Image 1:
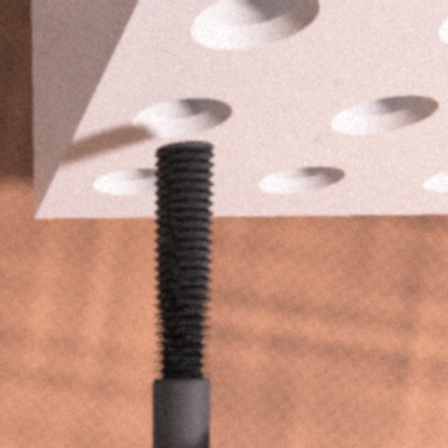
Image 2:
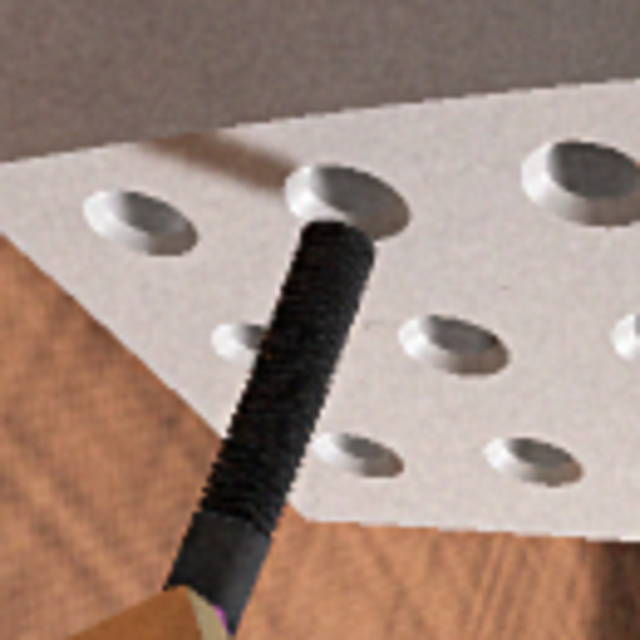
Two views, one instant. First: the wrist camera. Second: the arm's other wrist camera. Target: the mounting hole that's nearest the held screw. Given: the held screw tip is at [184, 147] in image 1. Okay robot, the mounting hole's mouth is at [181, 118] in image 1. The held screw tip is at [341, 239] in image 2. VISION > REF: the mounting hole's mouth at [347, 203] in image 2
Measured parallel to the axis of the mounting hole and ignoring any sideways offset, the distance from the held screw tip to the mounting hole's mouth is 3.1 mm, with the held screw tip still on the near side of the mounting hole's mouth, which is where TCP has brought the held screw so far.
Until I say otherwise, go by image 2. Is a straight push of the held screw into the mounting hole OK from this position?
No. Swing the held screw's tail end 6° right and 4° closer to the camera, pivoting on its tip. Then slide it straight in.

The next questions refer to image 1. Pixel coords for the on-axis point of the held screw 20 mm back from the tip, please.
[181, 345]

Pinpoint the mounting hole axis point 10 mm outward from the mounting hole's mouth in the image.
[183, 215]

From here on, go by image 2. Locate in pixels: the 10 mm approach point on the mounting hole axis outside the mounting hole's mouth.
[319, 319]

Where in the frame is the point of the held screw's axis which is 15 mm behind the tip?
[275, 419]

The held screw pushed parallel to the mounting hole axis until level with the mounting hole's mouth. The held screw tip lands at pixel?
[349, 205]

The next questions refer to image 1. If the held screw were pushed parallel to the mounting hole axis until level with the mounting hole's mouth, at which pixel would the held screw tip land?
[183, 117]

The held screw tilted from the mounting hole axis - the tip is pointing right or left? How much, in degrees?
2° right

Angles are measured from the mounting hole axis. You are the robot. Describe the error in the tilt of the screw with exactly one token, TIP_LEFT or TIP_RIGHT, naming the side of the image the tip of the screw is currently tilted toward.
TIP_RIGHT
